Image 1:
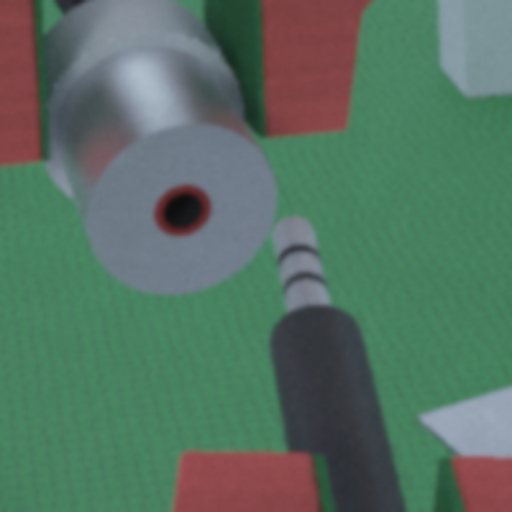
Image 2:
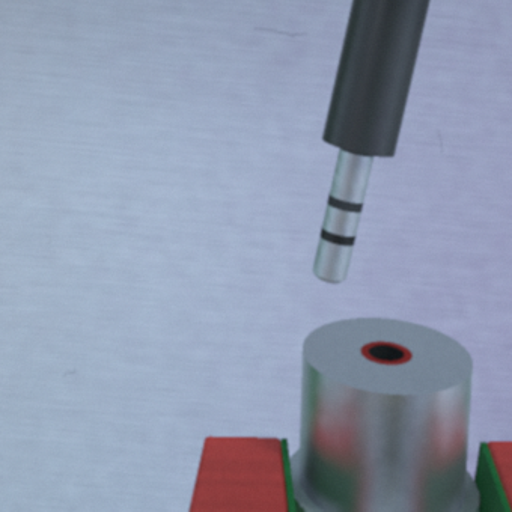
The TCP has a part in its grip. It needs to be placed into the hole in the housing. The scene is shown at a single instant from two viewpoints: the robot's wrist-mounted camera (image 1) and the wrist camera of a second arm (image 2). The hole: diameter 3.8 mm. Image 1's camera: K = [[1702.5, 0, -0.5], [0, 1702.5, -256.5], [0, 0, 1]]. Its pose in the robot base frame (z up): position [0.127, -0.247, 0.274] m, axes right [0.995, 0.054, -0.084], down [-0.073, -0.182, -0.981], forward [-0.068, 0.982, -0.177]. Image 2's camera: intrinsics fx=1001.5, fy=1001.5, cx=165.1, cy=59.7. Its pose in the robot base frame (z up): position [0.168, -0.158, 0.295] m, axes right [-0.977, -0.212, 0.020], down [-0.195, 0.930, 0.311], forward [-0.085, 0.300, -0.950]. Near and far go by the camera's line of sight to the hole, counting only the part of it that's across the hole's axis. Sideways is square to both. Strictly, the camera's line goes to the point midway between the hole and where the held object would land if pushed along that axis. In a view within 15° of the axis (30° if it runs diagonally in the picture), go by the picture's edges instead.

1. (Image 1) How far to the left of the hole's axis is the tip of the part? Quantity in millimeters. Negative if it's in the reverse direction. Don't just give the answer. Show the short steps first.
Tip at (292, 229), hole at (182, 210)
Gap along the axis ≈ 9.7 mm
Pushed straight in, it lands at (257, 169)
Its miss has a component of 85.7 px to the right
Scale that way ≈ 11.0 px/mm
Offset = 85.7 / 11.0 = 7.8 mm
=> -7.8
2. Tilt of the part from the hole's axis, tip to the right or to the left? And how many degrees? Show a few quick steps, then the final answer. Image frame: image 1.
Tip at (292, 229)
30 mm back along its center line: (349, 501)
If it were straight, that would be at (433, 476)
The difference has a component of 85.3 px to the left
At about 14.48 px/mm, that's 85.3 / 14.48 = 5.9 mm
Its rear end leans asin(5.9 / 30) = 11° that way, so its tip points to the right
=> Right, 11°
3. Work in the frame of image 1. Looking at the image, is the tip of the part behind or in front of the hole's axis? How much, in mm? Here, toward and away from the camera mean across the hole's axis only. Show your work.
Image 1: tip at (292, 229), hole at (182, 210)
Image 2: tip at (328, 279), hole at (386, 353)
Let g be the gap along the axis, d the offset away from image 1's camera, and s the offset to the right in image 1
s ≈ 7.8 mm
In image 1 it looks 5.3 mm out along the axis: 0.59 g + 0.81 d - 0.03 s = 5.3
In image 2 it looks 6.6 mm out along the axis: 0.9 g + 0.35 d - 0.26 s = 6.6
Solving: g = 9.7 mm, d = -0.2 mm
=> In front, 0.2 mm
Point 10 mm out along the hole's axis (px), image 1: (213, 275)
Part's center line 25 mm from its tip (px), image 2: (382, 39)
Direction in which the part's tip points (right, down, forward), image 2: [-0.19, 0.97, 0.12]
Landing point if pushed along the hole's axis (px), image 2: (325, 367)
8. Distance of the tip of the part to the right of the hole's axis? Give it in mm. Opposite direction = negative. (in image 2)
-6.2
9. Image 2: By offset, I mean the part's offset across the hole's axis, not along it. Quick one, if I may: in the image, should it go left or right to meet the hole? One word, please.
right
